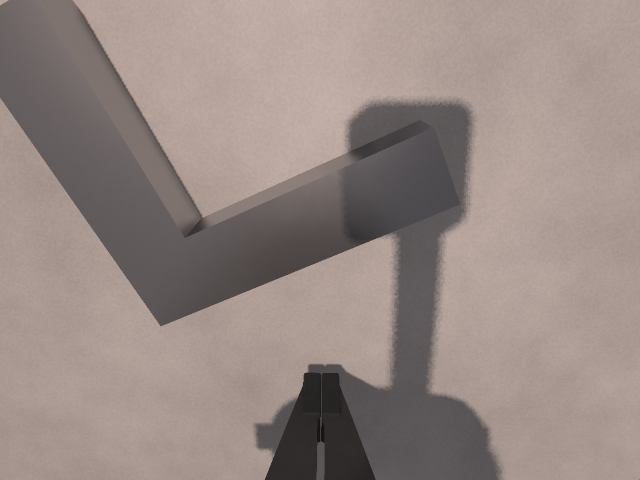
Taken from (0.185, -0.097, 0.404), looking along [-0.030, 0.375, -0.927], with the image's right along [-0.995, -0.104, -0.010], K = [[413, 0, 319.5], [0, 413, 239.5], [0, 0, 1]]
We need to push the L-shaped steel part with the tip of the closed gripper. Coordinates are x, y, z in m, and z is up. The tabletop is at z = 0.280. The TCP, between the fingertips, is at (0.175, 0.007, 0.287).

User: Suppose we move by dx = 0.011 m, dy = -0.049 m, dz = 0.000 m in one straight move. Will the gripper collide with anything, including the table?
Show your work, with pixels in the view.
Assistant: Path of the gripper's tip: (321, 386) to (303, 258)
Height above the table: 0.007 m to 0.007 m
After 0.043 m, a finger hits the L-shaped steel part at (278, 278).
Answer: Yes.

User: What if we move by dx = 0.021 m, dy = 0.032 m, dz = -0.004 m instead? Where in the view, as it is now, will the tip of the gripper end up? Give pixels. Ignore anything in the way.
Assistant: (260, 438)
